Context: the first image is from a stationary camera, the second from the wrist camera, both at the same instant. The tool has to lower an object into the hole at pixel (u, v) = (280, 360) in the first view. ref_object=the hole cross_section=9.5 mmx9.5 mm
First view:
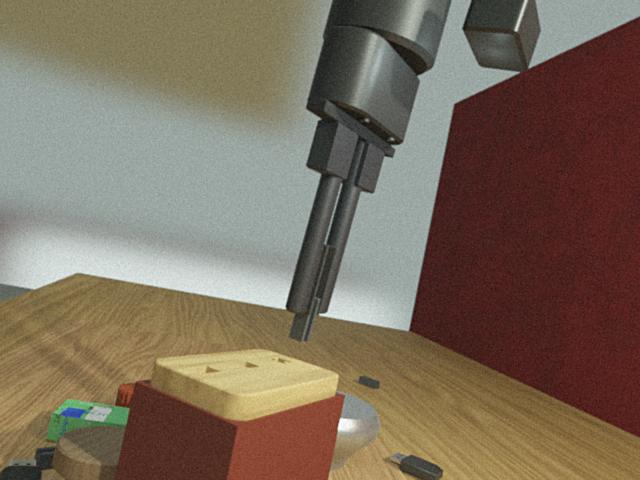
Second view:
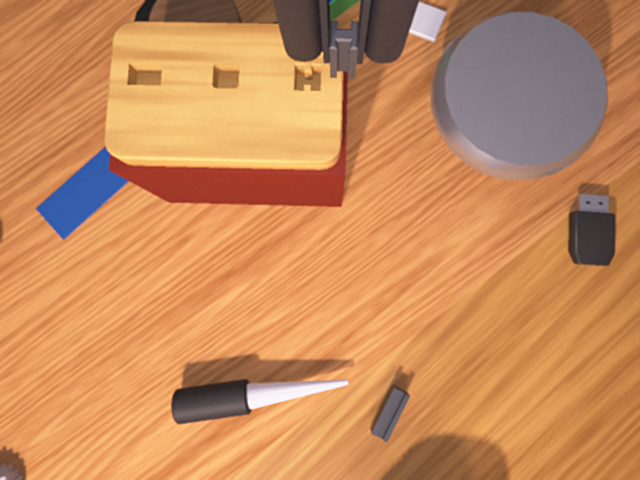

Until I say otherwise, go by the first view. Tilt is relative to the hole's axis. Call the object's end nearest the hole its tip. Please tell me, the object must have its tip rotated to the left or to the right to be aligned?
To the right.
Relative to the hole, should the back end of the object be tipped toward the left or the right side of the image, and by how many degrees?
Toward the left side, 4 degrees
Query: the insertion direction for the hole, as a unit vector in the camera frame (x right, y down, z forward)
[-0.20, 0.98, -0.03]
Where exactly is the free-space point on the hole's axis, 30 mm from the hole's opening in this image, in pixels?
[292, 304]
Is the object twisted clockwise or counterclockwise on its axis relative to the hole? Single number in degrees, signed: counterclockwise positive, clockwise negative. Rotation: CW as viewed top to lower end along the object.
0
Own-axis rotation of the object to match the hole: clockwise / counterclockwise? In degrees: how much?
0°
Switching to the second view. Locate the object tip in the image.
[342, 66]
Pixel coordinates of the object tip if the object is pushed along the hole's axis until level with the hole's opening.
[342, 80]
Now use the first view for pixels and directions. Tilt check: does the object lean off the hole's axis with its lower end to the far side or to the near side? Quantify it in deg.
Far side, 3°
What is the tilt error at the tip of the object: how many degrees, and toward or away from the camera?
3° away from the camera
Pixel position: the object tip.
[298, 339]
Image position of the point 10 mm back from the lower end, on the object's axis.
[303, 322]
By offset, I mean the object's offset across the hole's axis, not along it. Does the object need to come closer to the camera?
Yes.
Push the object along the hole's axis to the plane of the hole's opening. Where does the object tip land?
[294, 358]
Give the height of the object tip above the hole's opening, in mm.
10.7 mm
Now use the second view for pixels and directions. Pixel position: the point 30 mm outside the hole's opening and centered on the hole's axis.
[303, 33]
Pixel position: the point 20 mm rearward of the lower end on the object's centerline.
[343, 41]
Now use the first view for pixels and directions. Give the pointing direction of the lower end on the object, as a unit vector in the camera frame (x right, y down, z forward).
[-0.26, 0.96, 0.02]
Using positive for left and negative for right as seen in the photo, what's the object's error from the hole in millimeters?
-7.2 mm
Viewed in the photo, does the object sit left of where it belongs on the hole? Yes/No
No
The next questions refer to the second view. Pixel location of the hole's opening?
[307, 77]
